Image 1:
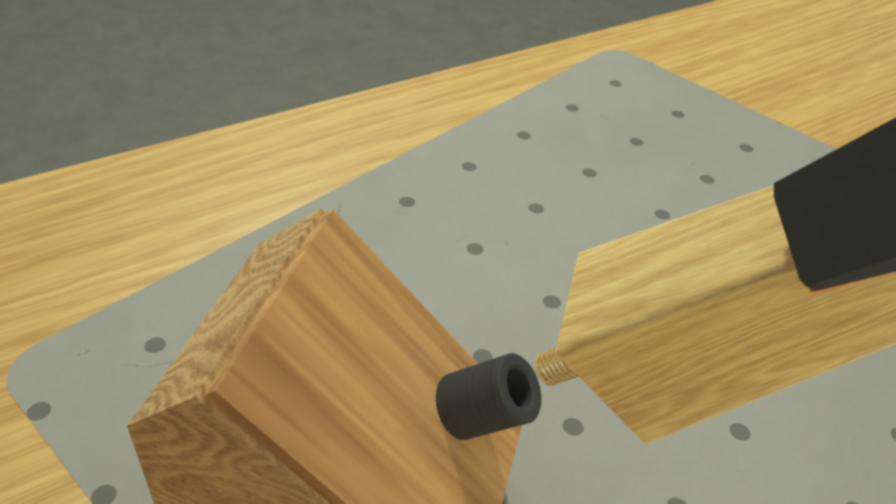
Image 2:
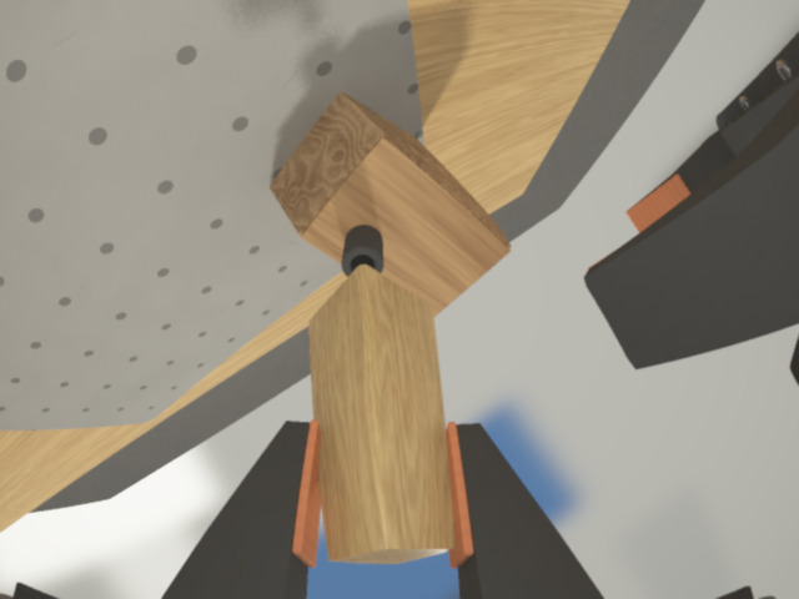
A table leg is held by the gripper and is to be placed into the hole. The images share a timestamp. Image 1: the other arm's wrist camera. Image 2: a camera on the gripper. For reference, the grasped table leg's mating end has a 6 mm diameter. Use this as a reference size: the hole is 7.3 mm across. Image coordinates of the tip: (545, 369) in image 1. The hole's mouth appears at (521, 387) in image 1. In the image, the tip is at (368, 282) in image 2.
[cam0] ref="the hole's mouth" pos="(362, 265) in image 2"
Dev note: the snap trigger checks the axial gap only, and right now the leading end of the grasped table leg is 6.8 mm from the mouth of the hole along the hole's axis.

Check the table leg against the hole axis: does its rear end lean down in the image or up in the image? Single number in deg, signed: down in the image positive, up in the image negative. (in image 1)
-3

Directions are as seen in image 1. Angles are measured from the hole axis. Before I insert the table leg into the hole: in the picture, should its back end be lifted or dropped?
Dropped
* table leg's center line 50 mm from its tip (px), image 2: (381, 447)

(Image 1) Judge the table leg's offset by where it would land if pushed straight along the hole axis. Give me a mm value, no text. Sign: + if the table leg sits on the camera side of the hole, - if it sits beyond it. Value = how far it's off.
1.6
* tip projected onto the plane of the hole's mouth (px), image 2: (368, 269)
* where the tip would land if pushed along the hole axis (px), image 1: (513, 379)
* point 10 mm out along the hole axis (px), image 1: (568, 373)
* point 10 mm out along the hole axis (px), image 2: (361, 285)
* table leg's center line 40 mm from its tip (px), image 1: (768, 286)
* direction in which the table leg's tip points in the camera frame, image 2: [-0.11, -0.63, 0.77]

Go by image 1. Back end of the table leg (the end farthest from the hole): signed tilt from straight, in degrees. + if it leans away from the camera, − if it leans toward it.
-3°

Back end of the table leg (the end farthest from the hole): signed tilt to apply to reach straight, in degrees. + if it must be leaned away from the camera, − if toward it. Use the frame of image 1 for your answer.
3°

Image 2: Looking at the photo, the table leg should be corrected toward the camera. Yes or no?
Yes
